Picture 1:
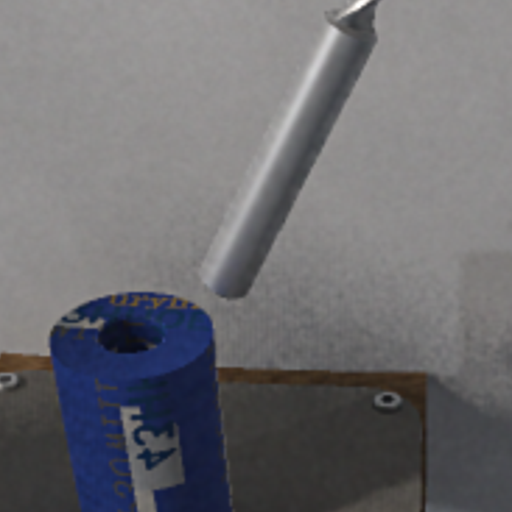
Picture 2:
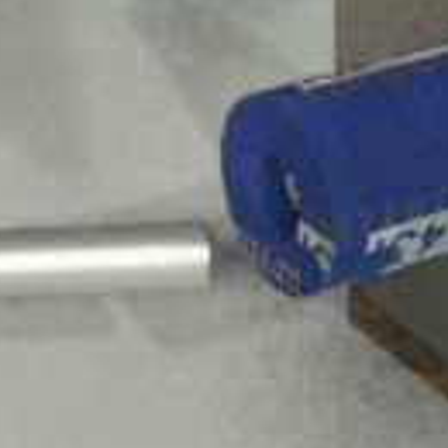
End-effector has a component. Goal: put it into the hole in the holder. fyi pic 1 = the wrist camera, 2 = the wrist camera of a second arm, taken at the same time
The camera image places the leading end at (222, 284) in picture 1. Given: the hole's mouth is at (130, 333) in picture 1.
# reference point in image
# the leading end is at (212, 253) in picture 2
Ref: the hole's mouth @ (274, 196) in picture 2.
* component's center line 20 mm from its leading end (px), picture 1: (281, 165)
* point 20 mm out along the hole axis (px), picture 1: (113, 192)
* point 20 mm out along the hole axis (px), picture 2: (100, 247)
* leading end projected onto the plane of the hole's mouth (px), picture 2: (224, 250)
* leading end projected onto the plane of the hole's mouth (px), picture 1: (222, 293)

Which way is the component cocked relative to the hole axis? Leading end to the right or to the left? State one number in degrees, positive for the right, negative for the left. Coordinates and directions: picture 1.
-25

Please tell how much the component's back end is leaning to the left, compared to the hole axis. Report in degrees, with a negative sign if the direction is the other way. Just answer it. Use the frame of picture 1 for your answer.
-25

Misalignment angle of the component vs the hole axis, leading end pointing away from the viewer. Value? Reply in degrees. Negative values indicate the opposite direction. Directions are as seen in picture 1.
8

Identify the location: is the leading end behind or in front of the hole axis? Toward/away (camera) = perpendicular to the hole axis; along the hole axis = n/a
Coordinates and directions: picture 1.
behind

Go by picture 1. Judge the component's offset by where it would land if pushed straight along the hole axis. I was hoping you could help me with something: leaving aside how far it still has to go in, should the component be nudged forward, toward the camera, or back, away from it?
forward
